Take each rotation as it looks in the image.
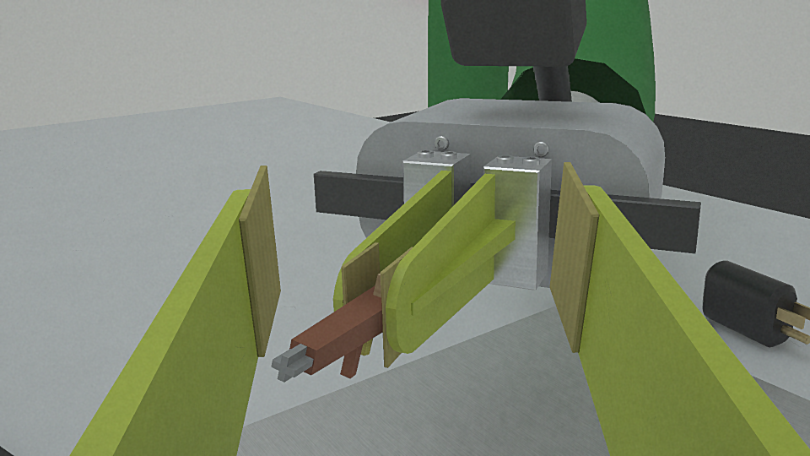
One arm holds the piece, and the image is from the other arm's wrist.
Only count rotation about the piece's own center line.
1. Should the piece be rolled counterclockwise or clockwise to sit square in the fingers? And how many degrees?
counterclockwise, 13 deg
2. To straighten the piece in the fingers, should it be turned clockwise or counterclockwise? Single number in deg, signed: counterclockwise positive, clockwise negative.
13
